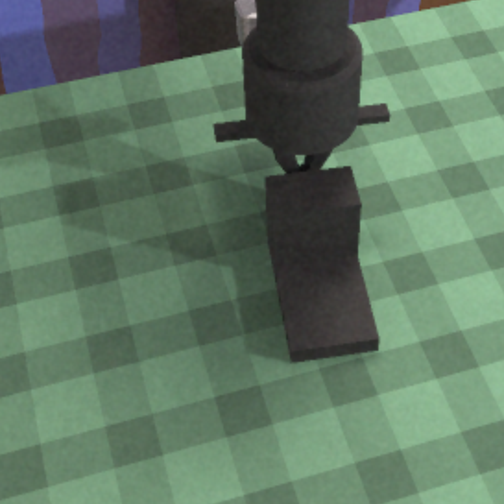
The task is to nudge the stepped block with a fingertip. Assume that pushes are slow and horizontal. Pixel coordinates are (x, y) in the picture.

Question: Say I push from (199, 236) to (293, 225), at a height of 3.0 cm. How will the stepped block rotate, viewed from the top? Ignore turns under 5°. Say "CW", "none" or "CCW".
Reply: CW
